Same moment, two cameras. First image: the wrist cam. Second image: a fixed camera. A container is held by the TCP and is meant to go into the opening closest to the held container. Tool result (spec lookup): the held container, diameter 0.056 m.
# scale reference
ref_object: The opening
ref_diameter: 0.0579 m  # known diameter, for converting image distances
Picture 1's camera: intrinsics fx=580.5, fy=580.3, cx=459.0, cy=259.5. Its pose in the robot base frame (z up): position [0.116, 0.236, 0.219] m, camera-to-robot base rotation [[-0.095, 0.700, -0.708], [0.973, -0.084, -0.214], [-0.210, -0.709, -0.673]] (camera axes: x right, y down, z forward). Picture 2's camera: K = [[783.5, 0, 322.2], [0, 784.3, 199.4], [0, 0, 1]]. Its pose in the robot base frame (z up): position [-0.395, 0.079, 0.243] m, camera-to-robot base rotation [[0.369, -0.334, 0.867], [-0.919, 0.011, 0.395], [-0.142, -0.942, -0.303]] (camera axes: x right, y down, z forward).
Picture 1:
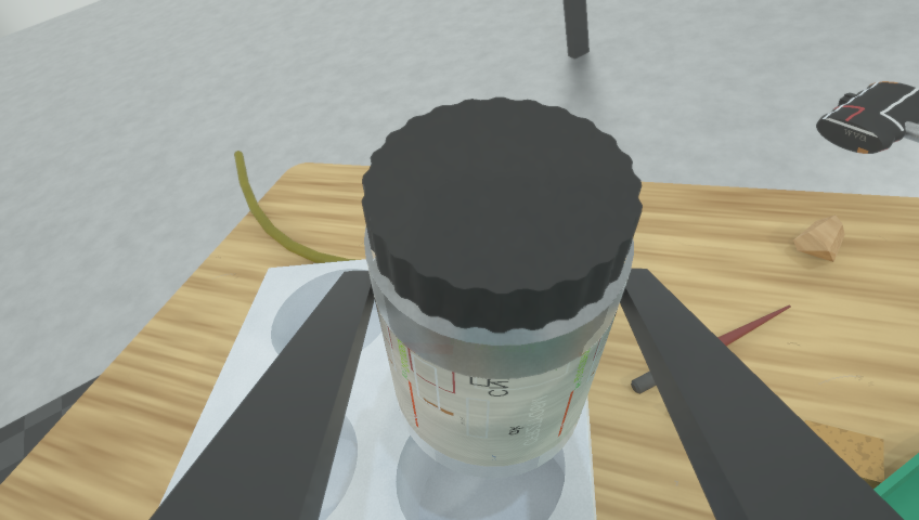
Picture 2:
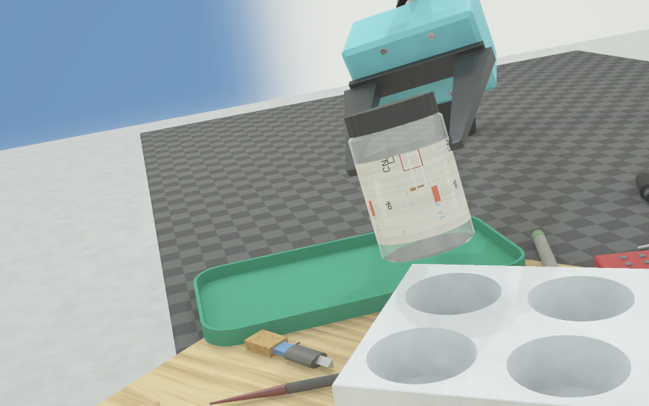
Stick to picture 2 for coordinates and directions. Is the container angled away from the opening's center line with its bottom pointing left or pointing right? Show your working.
Bottom at (428, 246)
50 mm back along its center line: (405, 165)
If it were straight, that would be at (419, 165)
The difference has a component of 14.7 px left
At about 1.76 px/mm, that's 14.7 / 1.76 = 8.4 mm
Its tail end leans asin(8.4 / 50) = 10° that way, so its bottom points right
Answer: Right
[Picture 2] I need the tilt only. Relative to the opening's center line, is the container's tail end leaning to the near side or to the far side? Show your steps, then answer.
If it were straight, the container would be seen about 68° from end-on
It's seen about 78° from end-on
Its tail end leans 78 - 68 = 10° to the far side, so its bottom points to the near side
Answer: Far side
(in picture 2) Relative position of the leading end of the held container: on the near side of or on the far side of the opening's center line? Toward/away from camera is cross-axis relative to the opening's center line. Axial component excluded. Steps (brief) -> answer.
Picture 2: bottom at (428, 246), opening at (452, 292)
Picture 1: bottom at (489, 387), opening at (478, 466)
Let g be the gap along the axis, d the offset away from picture 2's camera, and s the offset to the right in picture 2
s ≈ -11.2 mm
In picture 2 it looks 27.6 mm out along the axis: 0.9 g + 0.43 d + 0.01 s = 27.6
In picture 1 it looks 19.6 mm out along the axis: 0.48 g - 0.87 d + 0.13 s = 19.6
Solving: g = 33.5 mm, d = -5.7 mm
Answer: Near side
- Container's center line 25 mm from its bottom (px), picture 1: (491, 345)
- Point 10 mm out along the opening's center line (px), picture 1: (472, 452)
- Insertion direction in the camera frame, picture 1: [0.21, 0.71, 0.67]
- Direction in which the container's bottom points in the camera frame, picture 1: [0.02, 0.63, 0.78]
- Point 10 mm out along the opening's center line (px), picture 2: (451, 277)
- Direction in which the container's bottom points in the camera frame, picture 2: [0.29, 0.95, 0.12]
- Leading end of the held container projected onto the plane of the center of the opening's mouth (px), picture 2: (434, 298)
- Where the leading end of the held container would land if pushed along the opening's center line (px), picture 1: (506, 442)
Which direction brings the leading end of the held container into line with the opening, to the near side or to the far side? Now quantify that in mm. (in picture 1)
4.8 mm to the near side
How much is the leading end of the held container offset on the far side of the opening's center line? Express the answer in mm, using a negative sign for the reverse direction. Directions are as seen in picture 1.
4.8
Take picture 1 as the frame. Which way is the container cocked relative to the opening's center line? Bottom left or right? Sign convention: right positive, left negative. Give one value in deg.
-9
